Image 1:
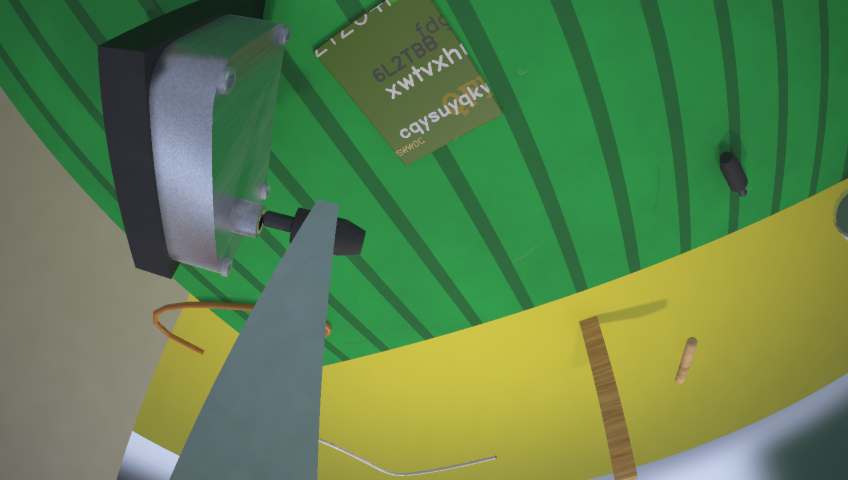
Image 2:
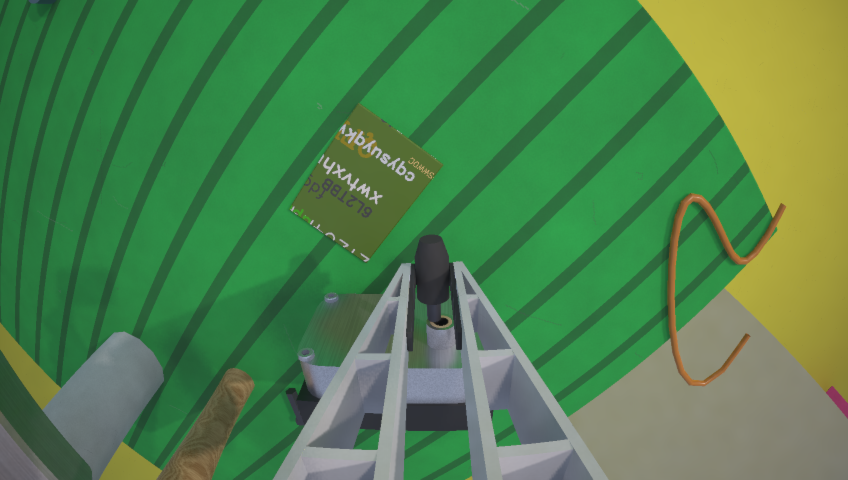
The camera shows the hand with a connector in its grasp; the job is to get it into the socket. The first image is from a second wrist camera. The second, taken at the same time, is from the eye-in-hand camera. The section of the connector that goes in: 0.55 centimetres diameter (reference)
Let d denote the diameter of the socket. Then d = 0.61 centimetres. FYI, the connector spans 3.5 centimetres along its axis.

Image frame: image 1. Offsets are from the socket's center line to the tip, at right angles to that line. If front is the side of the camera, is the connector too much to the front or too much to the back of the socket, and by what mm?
Too much to the front, 2.0 mm.
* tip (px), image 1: (264, 217)
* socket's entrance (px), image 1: (260, 221)
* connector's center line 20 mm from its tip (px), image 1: (320, 231)
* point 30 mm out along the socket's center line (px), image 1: (344, 243)
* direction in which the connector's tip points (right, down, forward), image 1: [-0.95, -0.24, -0.18]
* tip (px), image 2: (434, 319)
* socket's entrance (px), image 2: (441, 321)
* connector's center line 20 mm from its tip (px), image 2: (432, 275)
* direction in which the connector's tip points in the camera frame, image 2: [0.05, 0.91, 0.40]
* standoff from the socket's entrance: 1.3 mm
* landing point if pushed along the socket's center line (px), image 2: (434, 322)
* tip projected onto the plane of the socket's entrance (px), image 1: (260, 216)

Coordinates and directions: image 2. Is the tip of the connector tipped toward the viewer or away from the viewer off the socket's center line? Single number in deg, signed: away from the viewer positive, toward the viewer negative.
+1

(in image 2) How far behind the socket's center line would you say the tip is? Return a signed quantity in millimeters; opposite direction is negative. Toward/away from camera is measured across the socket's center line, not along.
-0.3

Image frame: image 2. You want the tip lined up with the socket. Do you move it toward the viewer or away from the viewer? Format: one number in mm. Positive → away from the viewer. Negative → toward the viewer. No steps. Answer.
+0.3
